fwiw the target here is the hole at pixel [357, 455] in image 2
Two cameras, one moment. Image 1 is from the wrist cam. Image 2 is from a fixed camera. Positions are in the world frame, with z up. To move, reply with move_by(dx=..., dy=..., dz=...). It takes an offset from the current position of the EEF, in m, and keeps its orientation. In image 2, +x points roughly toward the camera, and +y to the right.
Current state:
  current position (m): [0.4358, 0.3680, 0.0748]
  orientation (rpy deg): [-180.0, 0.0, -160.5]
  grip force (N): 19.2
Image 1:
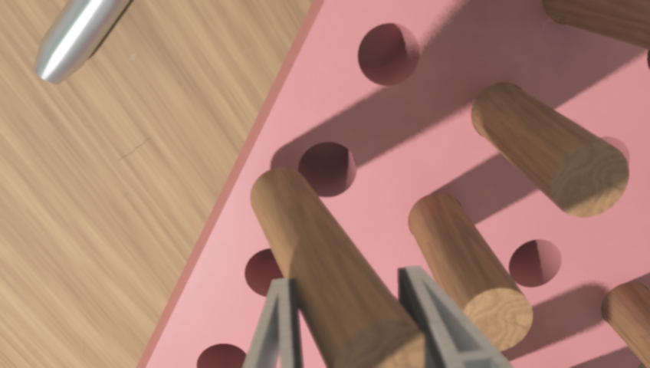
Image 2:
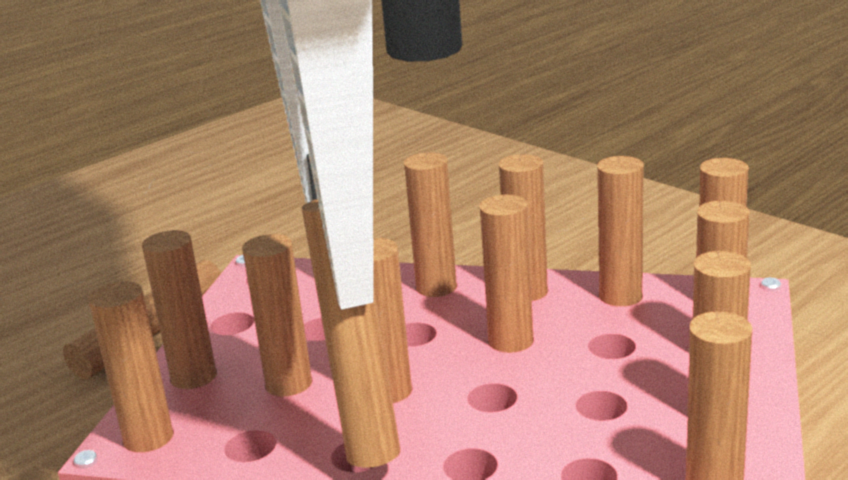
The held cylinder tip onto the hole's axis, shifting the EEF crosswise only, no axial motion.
move_by(dx=-0.0103, dy=-0.0060, dz=0.0000)
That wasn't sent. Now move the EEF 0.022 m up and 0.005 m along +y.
move_by(dx=0.0000, dy=0.0050, dz=0.0220)
